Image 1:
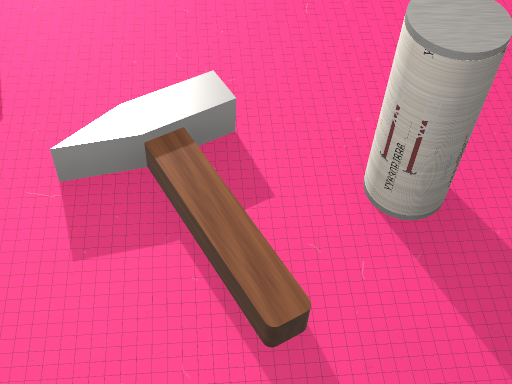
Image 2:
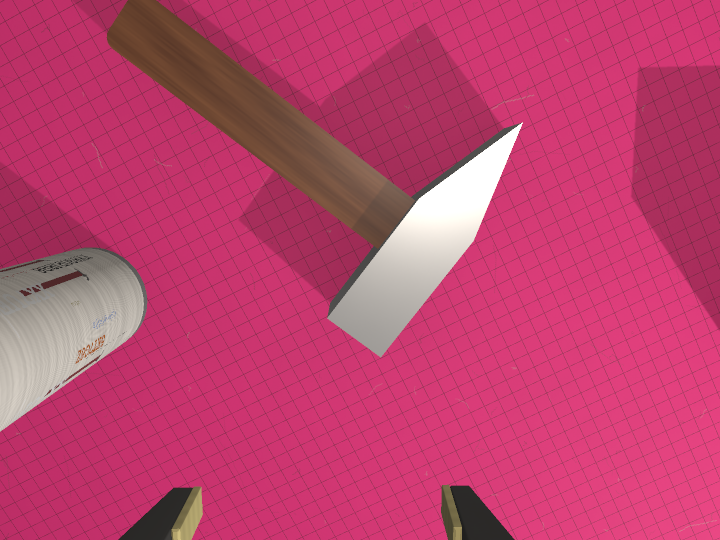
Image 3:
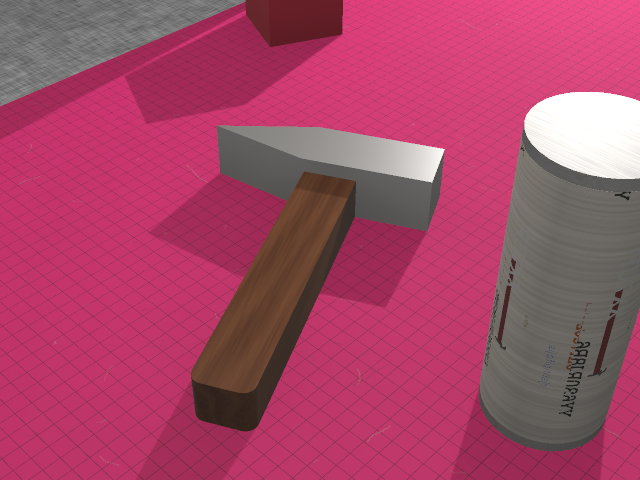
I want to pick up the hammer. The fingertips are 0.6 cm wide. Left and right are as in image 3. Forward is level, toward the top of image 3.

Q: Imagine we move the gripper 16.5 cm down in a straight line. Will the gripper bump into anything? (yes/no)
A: yes
